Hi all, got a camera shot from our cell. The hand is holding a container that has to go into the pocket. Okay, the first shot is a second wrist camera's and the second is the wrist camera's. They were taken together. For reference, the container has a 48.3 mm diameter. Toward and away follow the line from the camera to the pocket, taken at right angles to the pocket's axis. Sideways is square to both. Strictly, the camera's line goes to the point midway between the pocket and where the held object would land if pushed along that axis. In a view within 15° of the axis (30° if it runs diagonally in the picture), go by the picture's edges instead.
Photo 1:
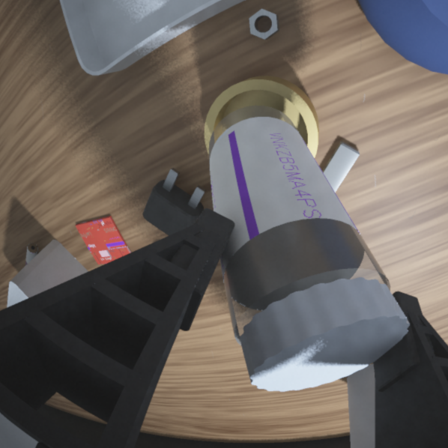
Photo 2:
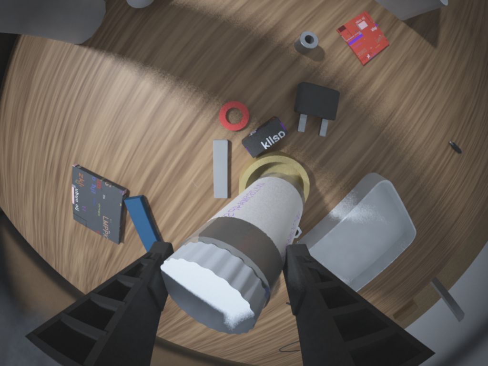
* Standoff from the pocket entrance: 15.6 mm
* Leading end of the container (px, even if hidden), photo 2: [277, 198]
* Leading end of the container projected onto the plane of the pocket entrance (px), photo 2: [274, 191]
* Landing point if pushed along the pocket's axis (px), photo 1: [259, 137]
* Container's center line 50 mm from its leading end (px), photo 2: [258, 227]
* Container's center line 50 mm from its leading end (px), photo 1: [274, 208]
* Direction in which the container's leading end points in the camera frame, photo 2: [0.40, -0.30, 0.87]
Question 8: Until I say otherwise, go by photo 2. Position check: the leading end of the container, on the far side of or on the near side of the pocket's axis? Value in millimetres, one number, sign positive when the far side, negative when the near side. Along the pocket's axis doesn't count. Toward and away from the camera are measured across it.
0.3
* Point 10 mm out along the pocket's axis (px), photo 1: [255, 143]
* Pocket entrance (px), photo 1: [259, 138]
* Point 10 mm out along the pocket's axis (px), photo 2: [276, 195]
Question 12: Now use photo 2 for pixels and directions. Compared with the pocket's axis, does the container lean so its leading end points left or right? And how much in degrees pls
Right, 21 degrees
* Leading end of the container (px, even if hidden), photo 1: [253, 146]
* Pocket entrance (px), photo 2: [275, 190]
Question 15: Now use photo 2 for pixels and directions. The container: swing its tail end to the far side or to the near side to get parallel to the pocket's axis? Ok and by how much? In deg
Far side, 12 degrees
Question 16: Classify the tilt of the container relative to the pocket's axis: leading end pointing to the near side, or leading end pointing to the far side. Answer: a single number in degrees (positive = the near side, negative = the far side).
-12
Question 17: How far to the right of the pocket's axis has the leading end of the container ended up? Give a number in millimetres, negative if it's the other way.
-0.3
